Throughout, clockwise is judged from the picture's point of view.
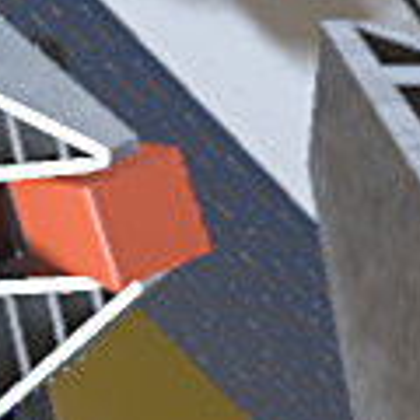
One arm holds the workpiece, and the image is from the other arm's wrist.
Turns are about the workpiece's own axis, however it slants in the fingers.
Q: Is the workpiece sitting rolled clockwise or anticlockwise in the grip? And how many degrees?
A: anticlockwise, 4°

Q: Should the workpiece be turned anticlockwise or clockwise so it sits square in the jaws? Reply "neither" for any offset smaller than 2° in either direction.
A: clockwise
